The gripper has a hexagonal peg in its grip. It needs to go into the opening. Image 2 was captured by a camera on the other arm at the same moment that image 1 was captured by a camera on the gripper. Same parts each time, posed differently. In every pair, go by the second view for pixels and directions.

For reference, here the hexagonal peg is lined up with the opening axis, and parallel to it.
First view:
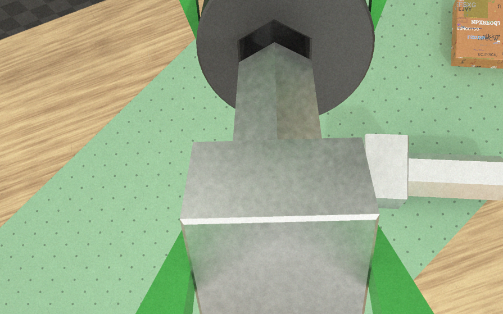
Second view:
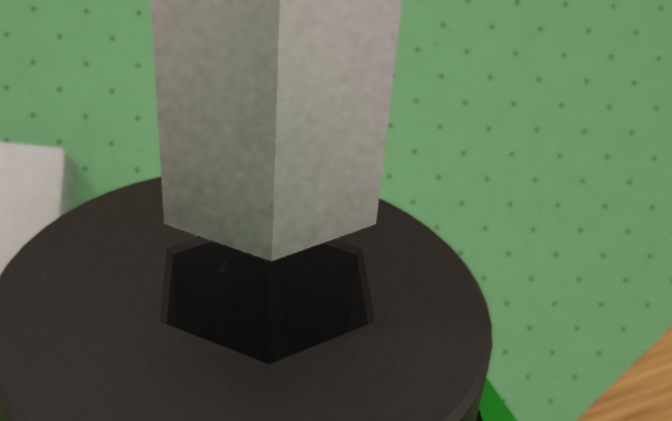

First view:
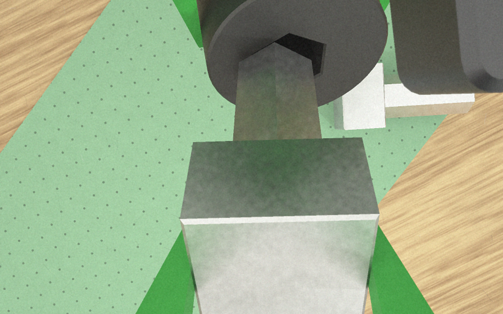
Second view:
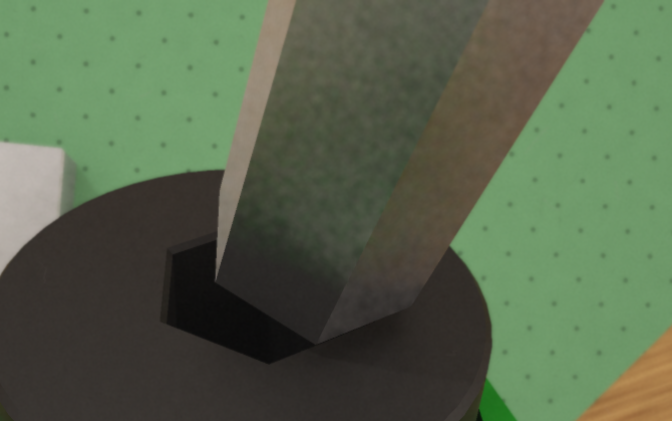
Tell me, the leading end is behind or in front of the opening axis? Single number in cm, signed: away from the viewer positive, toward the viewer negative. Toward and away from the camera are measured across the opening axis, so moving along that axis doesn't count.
-0.1
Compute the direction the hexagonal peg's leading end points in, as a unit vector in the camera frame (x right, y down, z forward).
[-0.18, 0.53, 0.83]
